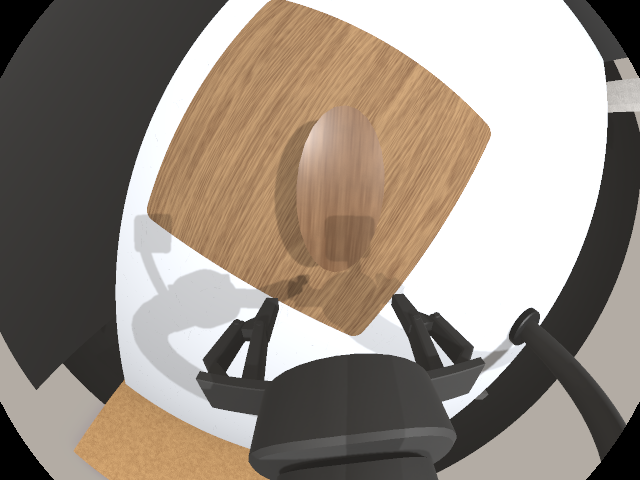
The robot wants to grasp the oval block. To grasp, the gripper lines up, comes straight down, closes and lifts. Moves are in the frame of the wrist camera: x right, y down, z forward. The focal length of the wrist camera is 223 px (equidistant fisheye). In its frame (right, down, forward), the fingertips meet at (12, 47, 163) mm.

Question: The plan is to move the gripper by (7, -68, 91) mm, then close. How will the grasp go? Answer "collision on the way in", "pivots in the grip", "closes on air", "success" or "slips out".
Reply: success

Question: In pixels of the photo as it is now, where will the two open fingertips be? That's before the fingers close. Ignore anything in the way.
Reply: (298, 223) and (373, 221)

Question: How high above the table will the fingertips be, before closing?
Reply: 11 mm

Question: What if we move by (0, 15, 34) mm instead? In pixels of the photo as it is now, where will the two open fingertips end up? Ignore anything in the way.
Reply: (286, 309) and (380, 306)

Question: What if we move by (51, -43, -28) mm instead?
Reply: (351, 248) and (469, 244)

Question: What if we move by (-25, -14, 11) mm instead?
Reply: (251, 282) and (358, 281)

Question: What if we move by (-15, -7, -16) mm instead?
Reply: (253, 299) and (378, 297)

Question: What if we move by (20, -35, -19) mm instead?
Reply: (301, 260) and (427, 256)

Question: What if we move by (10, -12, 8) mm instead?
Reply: (292, 285) and (400, 281)

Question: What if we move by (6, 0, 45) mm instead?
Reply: (293, 290) and (383, 287)

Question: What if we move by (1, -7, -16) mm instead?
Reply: (275, 300) and (400, 296)
